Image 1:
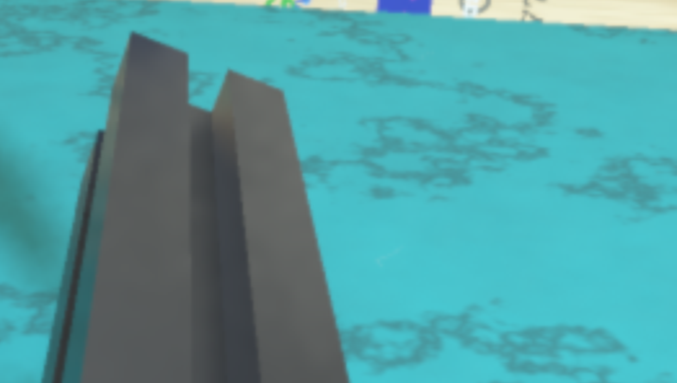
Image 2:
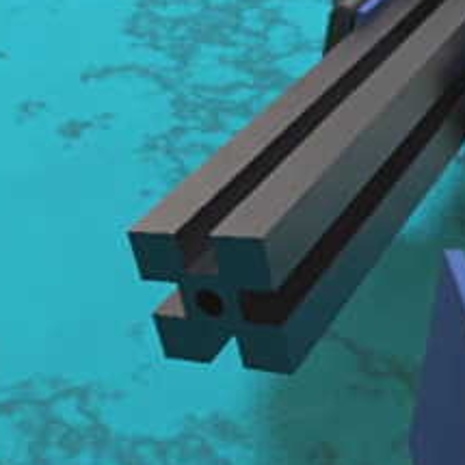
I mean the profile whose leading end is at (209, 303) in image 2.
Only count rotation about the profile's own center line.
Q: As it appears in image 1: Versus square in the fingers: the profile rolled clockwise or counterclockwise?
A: Clockwise
